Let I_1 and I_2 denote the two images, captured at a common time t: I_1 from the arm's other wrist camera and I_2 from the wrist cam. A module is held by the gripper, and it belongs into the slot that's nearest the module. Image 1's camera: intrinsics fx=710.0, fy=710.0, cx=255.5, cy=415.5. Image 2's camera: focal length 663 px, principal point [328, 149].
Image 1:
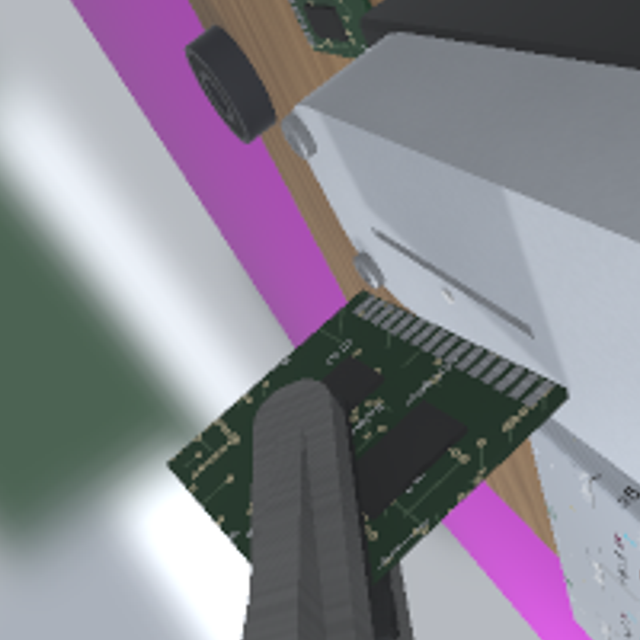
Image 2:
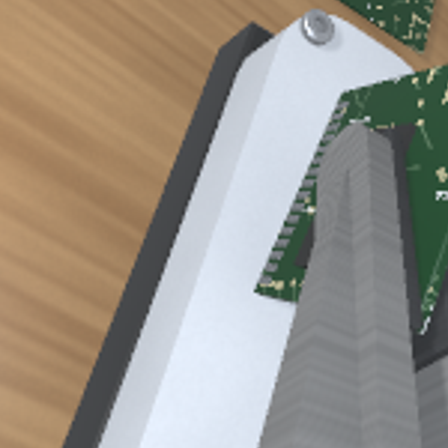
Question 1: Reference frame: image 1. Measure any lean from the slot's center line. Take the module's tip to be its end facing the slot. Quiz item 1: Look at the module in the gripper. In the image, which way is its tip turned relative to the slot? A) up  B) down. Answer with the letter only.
A
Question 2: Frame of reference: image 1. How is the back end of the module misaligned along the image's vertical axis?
Tilted down
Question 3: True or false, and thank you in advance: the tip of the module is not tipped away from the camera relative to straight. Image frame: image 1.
False
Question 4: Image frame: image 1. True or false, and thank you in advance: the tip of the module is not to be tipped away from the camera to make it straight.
True
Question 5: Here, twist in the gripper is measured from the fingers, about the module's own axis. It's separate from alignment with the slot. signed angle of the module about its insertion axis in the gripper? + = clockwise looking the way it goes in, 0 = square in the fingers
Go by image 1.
+3.1°
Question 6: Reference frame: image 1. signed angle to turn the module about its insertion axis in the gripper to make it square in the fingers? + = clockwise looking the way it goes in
-3.1°
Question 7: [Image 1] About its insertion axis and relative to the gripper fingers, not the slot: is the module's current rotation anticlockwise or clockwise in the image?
clockwise
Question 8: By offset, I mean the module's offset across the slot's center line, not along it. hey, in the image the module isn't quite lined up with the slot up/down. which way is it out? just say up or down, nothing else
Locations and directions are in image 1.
down
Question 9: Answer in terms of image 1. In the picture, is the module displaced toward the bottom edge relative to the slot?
Yes
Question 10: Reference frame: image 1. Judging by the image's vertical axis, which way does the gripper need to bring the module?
Up
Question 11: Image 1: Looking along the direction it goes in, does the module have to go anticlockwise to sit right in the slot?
Yes
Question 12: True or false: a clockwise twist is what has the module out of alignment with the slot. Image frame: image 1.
True
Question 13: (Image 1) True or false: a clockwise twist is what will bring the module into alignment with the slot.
False
